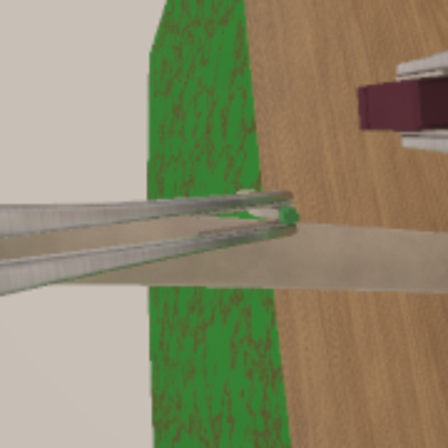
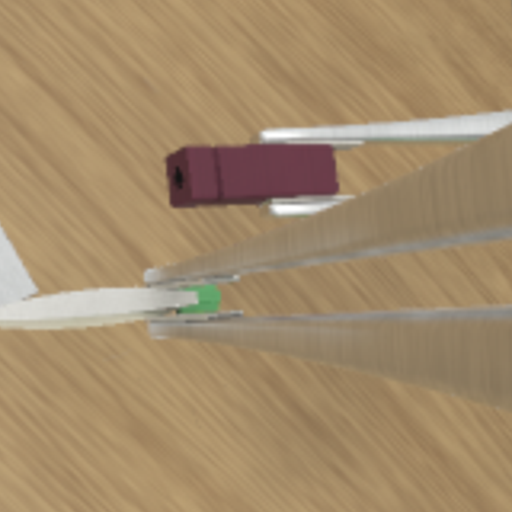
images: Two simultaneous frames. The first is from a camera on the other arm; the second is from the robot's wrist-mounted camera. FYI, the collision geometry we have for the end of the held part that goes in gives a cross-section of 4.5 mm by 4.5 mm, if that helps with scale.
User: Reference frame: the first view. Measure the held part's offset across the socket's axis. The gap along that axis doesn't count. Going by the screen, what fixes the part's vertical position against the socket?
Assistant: Bring it higher

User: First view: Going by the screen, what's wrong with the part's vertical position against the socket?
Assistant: It's low

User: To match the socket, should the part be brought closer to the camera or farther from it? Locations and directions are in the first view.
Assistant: Farther

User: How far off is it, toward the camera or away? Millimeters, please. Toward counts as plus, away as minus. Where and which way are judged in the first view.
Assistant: +16.9 mm

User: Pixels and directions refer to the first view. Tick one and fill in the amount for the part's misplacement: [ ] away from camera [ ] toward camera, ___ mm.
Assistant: Toward camera, 16.9 mm
